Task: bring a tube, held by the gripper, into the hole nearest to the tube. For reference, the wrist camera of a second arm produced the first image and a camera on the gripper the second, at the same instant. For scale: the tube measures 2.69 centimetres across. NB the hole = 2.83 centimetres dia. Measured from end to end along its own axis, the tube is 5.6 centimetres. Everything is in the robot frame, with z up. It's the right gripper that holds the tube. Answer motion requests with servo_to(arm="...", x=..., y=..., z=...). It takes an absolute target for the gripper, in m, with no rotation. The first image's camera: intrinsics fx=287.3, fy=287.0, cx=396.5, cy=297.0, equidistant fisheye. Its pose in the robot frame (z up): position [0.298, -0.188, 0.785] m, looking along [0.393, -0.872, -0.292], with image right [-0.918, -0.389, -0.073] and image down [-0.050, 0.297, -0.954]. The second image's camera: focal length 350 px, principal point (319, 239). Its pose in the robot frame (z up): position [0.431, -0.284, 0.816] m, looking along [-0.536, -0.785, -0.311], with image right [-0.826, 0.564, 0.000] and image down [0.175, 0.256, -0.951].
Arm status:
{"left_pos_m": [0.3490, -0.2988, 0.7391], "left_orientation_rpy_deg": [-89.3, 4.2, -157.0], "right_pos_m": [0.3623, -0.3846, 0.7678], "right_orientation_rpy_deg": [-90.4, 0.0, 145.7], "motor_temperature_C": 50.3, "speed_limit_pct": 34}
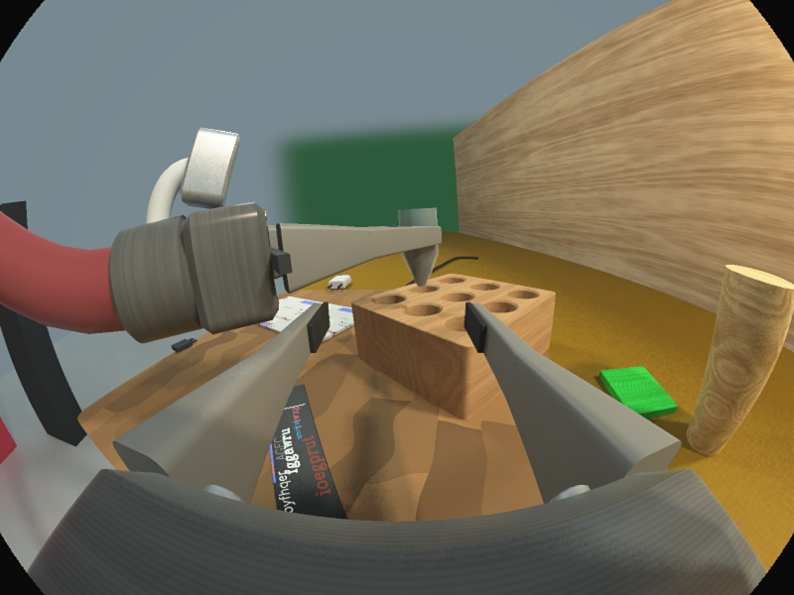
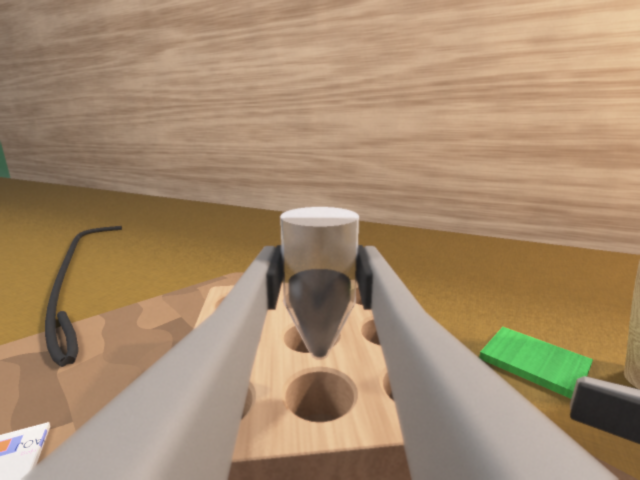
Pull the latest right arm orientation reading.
[-90.4, 0.0, 145.7]

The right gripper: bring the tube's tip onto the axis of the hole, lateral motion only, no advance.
servo_to(arm="right", x=0.3625, y=-0.3843, z=0.7678)

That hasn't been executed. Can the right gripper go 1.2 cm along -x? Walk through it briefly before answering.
Now at [0.3623, -0.3846, 0.7678]
Move by [-0.0120, 0.0000, 0.0000]
x: 0.3623 - 0.0120 = 0.3503
y: -0.3846 + 0.0000 = -0.3846
z: 0.7678 + 0.0000 = 0.7678
Final answer: servo_to(arm="right", x=0.3503, y=-0.3846, z=0.7678)
